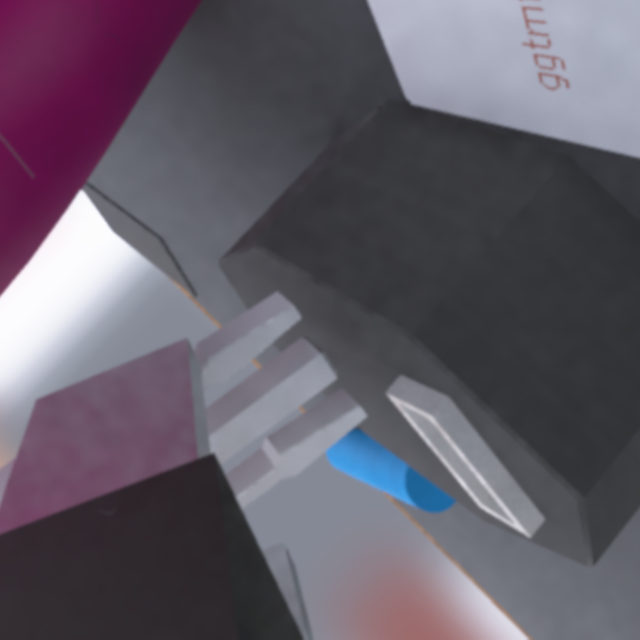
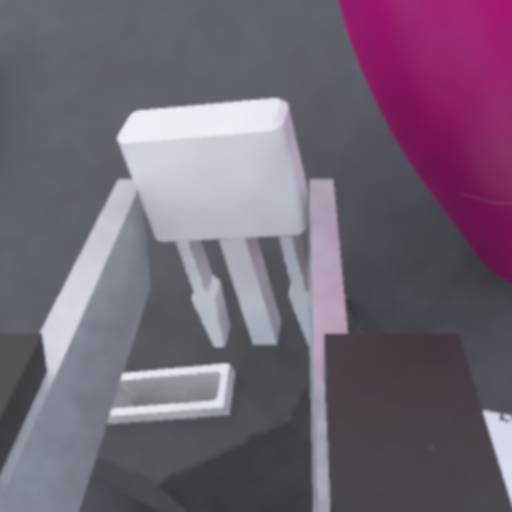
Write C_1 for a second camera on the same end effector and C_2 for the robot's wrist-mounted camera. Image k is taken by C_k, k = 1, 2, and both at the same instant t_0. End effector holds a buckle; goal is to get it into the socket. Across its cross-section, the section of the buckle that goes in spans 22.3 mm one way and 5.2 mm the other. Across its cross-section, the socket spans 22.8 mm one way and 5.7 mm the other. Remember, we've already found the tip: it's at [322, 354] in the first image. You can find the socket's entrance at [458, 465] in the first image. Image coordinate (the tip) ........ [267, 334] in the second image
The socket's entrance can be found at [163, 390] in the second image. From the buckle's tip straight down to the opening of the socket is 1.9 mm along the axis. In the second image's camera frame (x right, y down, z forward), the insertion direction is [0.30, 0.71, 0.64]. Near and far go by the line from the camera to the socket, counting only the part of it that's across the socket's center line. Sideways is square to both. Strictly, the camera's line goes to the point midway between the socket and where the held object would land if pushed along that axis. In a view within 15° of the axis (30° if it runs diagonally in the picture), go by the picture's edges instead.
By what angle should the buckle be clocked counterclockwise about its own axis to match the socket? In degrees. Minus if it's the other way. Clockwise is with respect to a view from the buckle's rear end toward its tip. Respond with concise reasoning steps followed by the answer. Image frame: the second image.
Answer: Across its tip, its midline runs from [216, 336] to [320, 333]
Matched to the socket, that would run from [216, 336] to [321, 332]
So it's rolled about 1° clockwise
Answer: 1

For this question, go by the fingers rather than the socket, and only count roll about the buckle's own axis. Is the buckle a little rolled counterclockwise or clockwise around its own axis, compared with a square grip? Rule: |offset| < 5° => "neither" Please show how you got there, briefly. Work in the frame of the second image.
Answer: Across its tip, its midline runs from [216, 336] to [320, 333]
Square in the fingers, that would run from [215, 341] to [321, 327]
So it's rolled about 8° clockwise
Answer: Clockwise

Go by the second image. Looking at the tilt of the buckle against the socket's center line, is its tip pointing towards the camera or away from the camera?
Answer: Towards
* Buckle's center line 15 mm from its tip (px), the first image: [228, 424]
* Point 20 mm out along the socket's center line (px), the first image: [356, 586]
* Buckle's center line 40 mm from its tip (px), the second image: [215, 163]
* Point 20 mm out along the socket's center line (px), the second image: [113, 335]
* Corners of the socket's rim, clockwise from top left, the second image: [112, 380], [221, 370], [217, 400], [105, 409]
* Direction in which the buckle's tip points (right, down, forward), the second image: [0.19, 0.84, 0.51]
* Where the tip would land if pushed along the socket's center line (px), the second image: [271, 340]
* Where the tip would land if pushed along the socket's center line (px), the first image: [332, 343]
